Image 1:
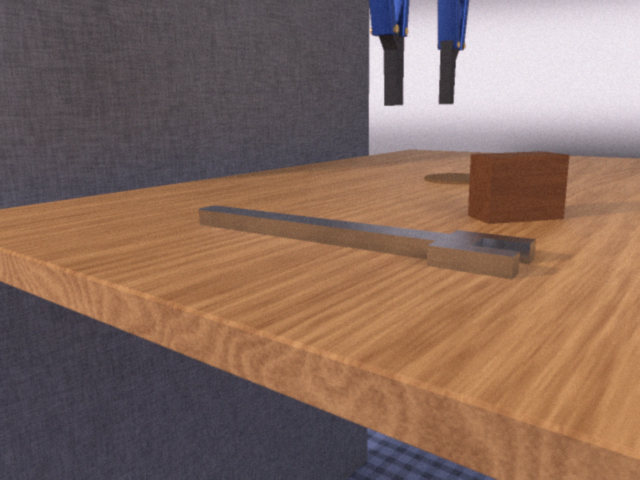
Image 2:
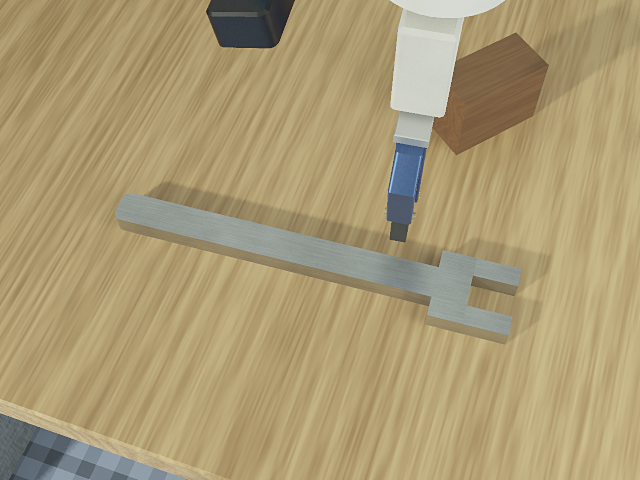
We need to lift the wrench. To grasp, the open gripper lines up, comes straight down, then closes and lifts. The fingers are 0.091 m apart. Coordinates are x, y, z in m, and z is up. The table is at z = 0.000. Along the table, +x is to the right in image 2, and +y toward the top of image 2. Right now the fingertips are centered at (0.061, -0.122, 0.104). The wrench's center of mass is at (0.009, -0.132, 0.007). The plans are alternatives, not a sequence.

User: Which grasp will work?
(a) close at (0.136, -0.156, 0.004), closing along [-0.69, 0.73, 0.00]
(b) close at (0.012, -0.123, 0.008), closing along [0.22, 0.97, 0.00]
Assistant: (b)

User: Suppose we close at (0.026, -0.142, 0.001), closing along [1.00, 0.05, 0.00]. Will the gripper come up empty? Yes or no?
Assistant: Yes

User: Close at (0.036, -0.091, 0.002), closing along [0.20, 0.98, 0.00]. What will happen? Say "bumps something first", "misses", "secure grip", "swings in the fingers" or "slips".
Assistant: bumps something first
